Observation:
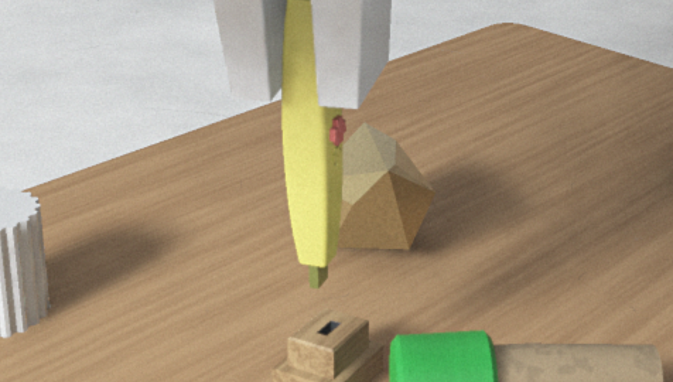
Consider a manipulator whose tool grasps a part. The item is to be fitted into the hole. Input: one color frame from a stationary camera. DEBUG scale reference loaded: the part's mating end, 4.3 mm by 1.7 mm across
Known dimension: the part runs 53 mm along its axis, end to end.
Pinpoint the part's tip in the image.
(319, 282)

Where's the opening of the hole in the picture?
(328, 328)

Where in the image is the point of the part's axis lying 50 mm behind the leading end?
(308, 13)

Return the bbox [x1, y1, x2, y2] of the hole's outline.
[316, 320, 340, 335]

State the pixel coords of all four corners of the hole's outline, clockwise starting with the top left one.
(316, 332), (330, 320), (340, 323), (326, 335)

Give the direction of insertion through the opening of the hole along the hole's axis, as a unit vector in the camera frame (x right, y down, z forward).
[-0.06, 0.93, 0.36]

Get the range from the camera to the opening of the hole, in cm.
24.8 cm

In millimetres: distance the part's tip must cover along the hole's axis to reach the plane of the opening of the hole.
11.2 mm

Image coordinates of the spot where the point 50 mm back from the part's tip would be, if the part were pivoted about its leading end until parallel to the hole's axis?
(315, 12)

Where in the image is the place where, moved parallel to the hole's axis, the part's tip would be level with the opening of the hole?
(319, 337)

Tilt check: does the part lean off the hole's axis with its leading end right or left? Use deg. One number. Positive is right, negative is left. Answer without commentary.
+1

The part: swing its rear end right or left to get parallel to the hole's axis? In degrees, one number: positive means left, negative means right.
-1

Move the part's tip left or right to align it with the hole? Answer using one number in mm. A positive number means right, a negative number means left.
+1.6

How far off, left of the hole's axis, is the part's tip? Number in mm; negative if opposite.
+1.6

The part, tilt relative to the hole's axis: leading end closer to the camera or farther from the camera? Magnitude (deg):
0°

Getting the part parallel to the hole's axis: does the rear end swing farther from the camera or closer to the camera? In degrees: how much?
0°

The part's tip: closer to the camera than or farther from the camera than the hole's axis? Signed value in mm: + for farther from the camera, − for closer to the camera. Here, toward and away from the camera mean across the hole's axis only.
-3.1

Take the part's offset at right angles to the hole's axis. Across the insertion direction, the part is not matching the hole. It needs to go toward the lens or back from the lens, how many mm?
Back from the lens, 3.1 mm.

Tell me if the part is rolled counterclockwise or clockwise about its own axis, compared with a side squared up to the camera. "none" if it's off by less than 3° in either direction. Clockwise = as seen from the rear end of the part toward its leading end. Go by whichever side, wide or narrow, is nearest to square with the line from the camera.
clockwise

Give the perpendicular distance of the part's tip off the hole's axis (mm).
3.5 mm
